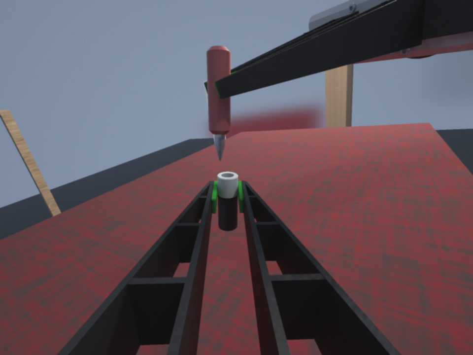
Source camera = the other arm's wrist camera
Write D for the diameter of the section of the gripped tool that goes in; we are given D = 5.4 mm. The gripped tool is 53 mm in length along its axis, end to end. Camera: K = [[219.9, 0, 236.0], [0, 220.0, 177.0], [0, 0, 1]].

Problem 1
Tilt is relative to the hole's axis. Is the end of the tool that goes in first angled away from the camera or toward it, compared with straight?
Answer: toward
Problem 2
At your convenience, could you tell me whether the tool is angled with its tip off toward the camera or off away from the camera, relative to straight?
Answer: Toward
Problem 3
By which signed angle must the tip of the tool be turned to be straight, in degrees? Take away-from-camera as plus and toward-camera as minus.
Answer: +5°
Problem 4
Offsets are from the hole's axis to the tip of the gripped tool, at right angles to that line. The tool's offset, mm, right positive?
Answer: -3.8 mm
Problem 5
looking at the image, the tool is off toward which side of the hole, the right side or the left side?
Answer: the left side
